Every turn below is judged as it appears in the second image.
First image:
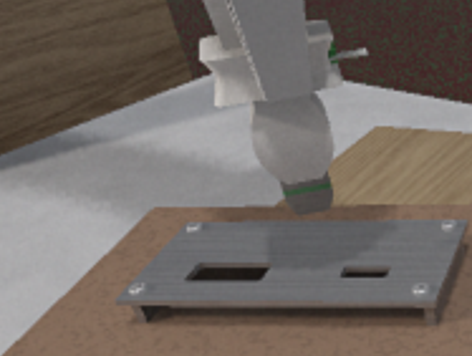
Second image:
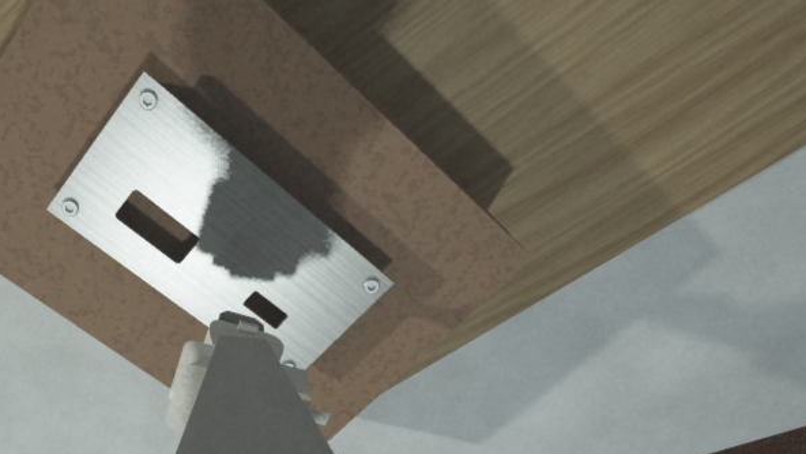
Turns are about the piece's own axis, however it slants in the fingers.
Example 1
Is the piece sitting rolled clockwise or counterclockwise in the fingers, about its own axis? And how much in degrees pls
11 degrees clockwise
